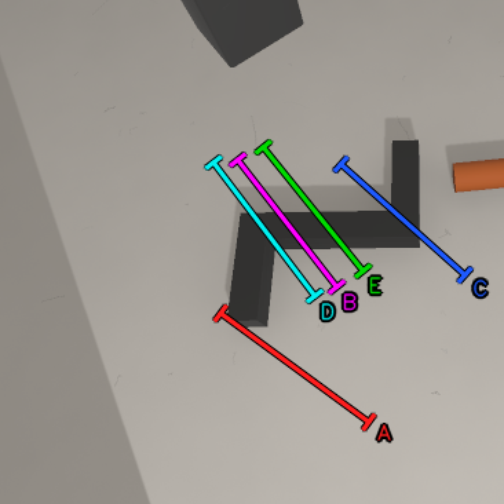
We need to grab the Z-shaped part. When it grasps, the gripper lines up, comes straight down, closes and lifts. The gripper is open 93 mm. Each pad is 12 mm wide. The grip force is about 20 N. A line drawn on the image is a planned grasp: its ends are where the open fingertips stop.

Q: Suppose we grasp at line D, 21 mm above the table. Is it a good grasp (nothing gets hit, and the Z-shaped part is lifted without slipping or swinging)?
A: No
